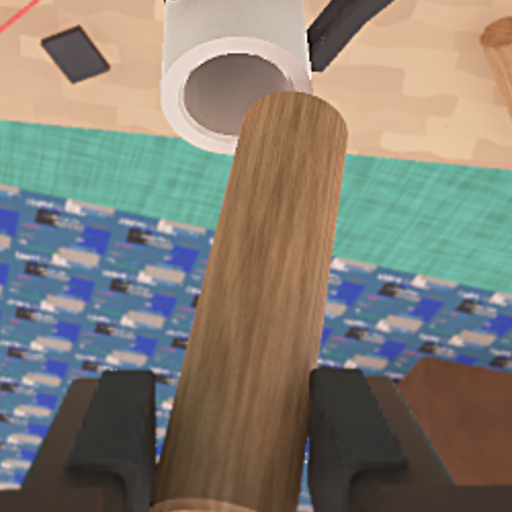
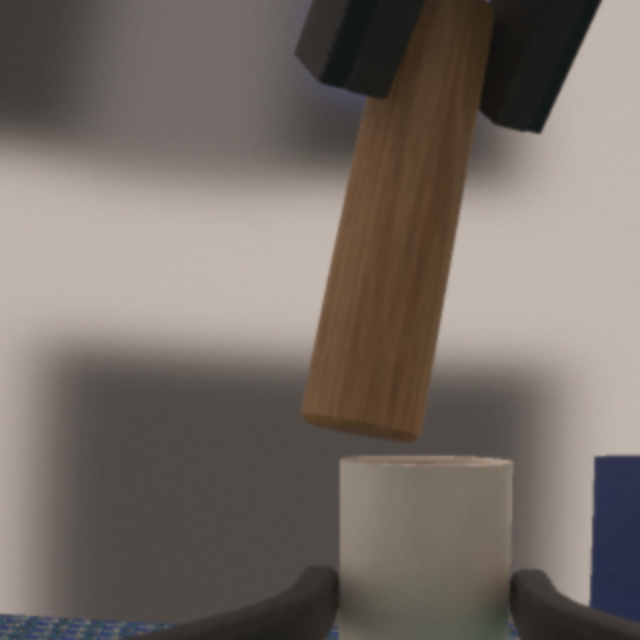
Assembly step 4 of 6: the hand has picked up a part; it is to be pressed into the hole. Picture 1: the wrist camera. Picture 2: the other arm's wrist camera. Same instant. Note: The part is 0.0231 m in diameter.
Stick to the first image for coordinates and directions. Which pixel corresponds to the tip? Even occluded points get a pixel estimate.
(295,129)
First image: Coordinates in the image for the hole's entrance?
(236,99)
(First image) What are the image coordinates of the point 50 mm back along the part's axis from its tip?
(260,313)
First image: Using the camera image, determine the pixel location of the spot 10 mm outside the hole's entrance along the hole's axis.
(237,130)
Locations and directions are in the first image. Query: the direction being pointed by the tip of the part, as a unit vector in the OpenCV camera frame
[0.18, -0.75, 0.63]
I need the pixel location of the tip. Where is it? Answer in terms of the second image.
(359,432)
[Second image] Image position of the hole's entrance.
(426,460)
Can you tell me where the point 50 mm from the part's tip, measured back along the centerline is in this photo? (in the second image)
(406,185)
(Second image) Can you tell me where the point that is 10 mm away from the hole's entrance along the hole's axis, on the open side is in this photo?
(427,408)
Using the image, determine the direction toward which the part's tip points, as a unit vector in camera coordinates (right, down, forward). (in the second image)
[-0.17, 0.97, -0.16]
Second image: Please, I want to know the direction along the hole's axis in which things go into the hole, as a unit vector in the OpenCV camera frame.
[-0.02, 1.00, -0.06]
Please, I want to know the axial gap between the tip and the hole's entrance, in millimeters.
5 mm
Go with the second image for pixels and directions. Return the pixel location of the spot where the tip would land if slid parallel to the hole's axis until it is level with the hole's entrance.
(358,460)
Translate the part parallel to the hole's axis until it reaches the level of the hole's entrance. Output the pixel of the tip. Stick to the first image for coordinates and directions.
(293,112)
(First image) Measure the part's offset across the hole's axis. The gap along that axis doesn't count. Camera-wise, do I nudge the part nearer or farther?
nearer
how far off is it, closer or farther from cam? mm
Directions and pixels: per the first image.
farther, 5 mm
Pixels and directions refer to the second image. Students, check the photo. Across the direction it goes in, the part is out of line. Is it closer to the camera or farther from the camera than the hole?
Closer
